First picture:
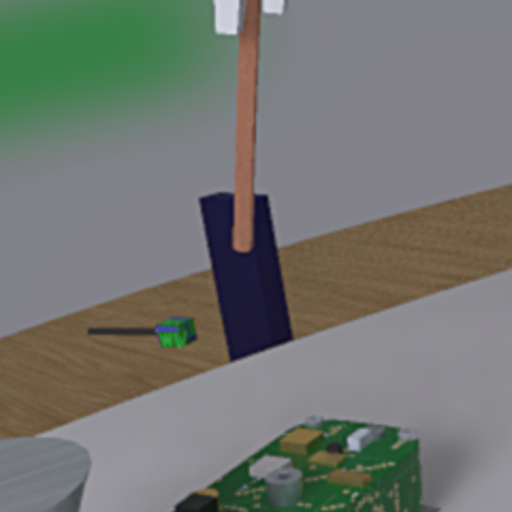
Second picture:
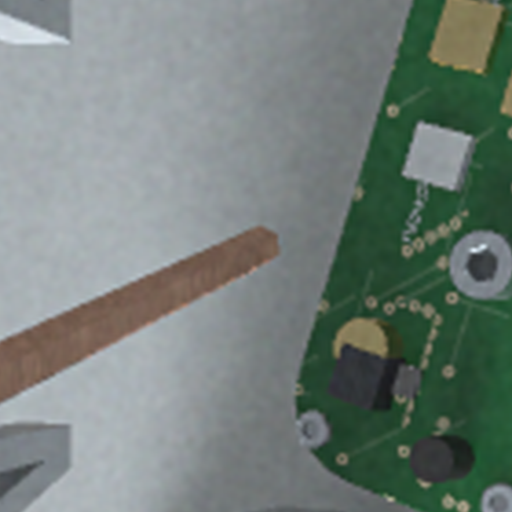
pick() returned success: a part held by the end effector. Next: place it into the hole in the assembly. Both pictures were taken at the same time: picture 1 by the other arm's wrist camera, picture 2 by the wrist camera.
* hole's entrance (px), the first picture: x=283, y=475
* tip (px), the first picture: x=243, y=248
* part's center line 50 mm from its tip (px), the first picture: x=249, y=38
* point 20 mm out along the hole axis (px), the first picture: x=274, y=399
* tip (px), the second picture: x=262, y=244
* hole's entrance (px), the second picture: x=481, y=264
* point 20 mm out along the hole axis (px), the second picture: x=424, y=253
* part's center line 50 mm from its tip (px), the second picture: x=79, y=333
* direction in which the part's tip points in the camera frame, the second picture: [0.35, -0.16, 0.92]
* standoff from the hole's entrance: 57.6 mm
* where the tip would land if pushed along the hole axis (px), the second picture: x=458, y=279
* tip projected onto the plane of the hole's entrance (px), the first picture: x=269, y=479
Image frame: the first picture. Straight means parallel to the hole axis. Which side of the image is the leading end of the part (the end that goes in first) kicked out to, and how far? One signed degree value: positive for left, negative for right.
6°
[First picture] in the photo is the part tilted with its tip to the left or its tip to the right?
left
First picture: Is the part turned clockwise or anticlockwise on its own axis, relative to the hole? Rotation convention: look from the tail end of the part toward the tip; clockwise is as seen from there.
anticlockwise
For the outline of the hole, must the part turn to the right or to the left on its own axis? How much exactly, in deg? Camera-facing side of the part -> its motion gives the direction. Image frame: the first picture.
left, 18°
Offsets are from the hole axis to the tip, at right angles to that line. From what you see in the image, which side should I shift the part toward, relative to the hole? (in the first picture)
The right
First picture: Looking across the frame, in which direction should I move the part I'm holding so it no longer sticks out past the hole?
To the right.
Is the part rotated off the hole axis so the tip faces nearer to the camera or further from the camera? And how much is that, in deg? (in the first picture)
further, 15°
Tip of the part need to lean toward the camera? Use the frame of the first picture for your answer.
Yes
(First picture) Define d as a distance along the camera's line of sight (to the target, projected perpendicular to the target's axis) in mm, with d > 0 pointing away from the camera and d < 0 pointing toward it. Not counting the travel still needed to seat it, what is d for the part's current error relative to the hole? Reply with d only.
-0.8
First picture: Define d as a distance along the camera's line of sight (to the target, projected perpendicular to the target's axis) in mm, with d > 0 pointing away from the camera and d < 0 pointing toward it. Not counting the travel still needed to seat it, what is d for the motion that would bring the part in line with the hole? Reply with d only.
0.8
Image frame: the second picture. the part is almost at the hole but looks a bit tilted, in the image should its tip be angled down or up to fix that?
its tip should be angled down.
